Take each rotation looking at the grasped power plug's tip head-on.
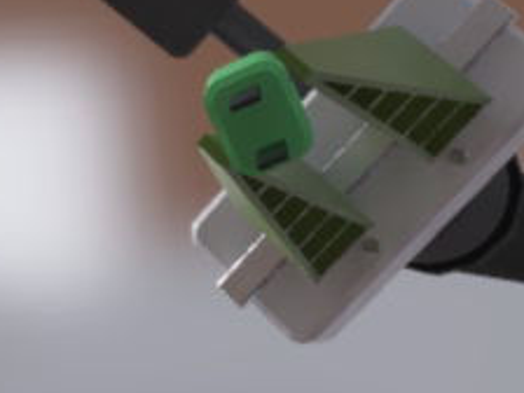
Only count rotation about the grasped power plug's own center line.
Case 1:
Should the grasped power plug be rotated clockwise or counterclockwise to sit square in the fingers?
Counterclockwise
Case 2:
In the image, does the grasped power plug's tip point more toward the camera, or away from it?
Toward
